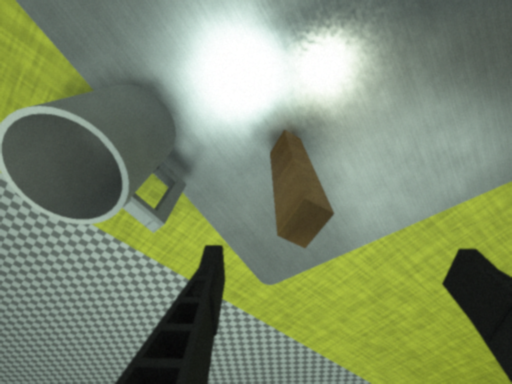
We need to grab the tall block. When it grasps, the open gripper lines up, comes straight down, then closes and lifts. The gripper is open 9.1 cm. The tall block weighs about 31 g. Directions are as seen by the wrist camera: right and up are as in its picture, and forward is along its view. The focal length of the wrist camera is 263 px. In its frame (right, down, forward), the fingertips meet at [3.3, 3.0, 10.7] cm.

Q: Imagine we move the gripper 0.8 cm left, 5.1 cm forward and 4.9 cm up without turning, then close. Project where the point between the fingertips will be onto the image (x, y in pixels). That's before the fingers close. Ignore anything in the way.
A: [297, 159]

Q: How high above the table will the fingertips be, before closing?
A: 7.9 cm

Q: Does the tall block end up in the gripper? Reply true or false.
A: true
